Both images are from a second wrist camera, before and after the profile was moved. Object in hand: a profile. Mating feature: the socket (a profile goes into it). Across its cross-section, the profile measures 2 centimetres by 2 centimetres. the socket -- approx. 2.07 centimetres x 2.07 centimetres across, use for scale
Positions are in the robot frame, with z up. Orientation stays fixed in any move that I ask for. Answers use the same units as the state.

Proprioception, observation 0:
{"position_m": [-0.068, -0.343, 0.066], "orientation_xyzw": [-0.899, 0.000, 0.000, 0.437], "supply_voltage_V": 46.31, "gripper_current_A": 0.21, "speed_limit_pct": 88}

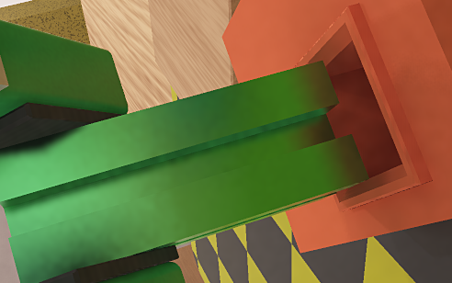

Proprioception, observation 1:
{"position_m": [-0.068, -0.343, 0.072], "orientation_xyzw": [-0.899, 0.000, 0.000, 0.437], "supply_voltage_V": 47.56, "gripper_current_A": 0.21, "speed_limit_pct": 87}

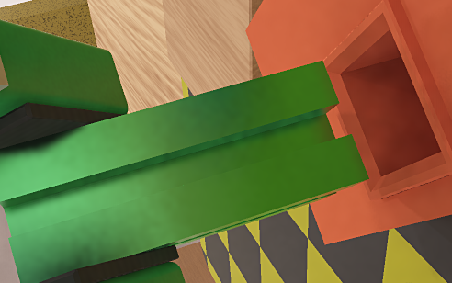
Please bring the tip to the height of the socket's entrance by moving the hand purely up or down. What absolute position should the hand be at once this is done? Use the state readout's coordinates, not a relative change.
[-0.068, -0.343, 0.063]

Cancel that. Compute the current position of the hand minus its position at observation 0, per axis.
[0.000, 0.000, 0.006]

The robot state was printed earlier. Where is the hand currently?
[-0.068, -0.343, 0.072]
